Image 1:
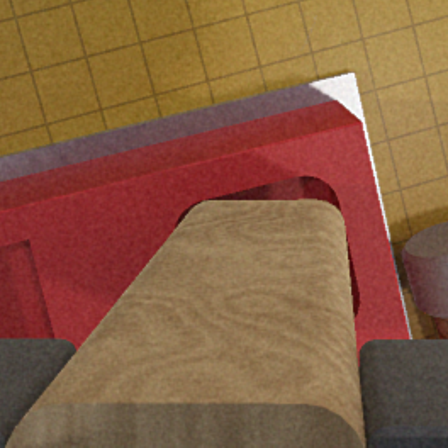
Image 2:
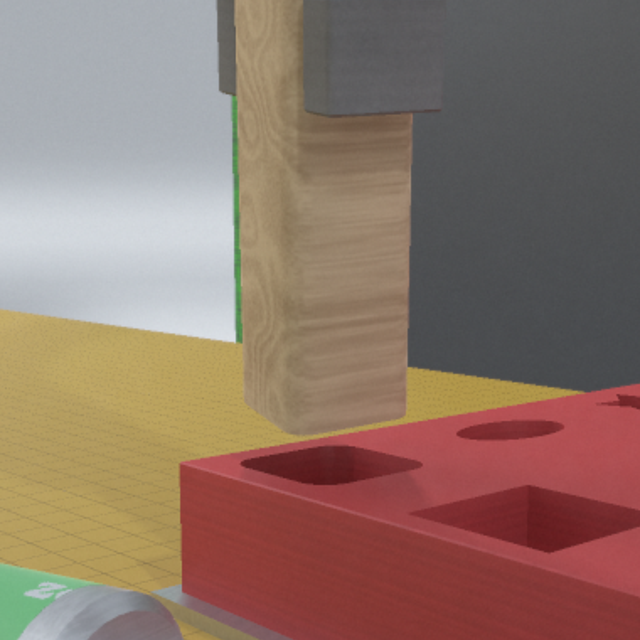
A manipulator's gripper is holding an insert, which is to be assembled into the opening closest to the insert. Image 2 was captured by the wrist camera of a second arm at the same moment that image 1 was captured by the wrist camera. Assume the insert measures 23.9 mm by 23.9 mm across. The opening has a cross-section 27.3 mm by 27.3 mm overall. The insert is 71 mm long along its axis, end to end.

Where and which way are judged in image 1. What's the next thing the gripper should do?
Tilt the insert's rear end 8 degrees right and 6 degrees away from the camera, pivoting on its tip. Turn it 13 degrees counterclockwise, as seen from its rear end. Move the insert 2.4 mm away from the camera. Then push it straight in.
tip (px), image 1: [264, 280]
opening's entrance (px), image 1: [268, 269]
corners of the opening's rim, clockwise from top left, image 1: [165, 210], [331, 167], [367, 326], [204, 370]
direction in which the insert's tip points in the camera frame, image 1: [0.02, 0.00, 1.00]
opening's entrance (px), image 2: [331, 463]
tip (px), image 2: [324, 406]
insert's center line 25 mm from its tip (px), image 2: [323, 271]
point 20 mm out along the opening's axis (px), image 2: [330, 355]
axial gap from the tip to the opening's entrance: 11.1 mm
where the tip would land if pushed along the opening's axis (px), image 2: [324, 466]
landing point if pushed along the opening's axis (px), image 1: [259, 256]

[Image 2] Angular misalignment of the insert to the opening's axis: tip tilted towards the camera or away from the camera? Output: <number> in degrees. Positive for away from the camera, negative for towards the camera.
10
